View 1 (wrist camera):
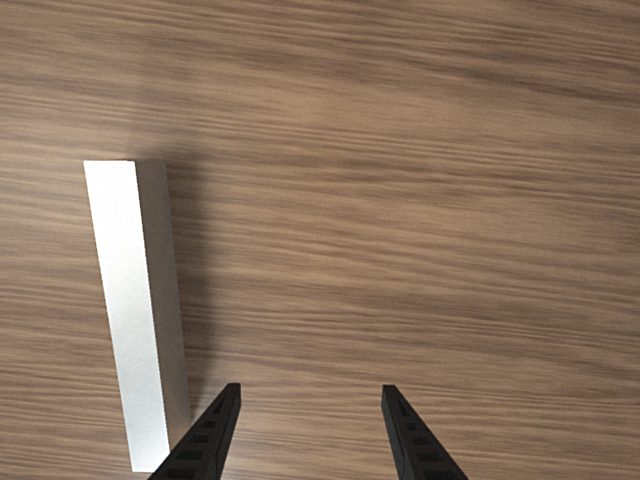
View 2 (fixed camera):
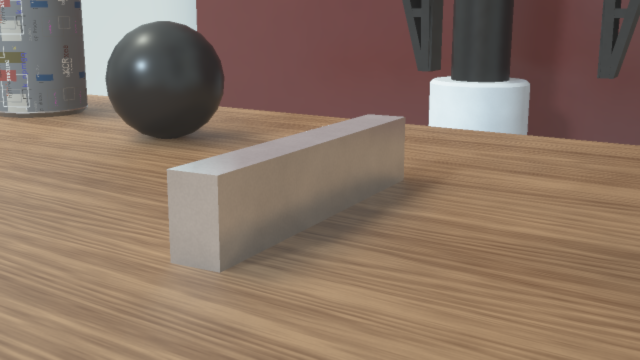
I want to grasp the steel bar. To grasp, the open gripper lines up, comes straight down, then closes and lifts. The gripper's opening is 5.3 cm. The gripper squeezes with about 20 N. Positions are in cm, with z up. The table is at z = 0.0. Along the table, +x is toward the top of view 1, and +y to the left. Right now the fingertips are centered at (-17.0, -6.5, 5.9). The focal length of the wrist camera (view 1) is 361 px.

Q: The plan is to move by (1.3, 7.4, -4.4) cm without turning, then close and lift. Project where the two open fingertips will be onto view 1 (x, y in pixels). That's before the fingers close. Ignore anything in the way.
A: (102, 311) and (213, 312)

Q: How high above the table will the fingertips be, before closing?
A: 1.5 cm

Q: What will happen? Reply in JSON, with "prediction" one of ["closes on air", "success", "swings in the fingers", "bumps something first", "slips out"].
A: {"prediction": "success"}

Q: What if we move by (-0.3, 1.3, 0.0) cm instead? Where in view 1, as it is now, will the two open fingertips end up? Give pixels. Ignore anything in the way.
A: (206, 401) and (346, 402)

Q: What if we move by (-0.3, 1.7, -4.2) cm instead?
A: (224, 342) and (332, 344)

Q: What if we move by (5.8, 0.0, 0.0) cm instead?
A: (231, 246) and (389, 249)
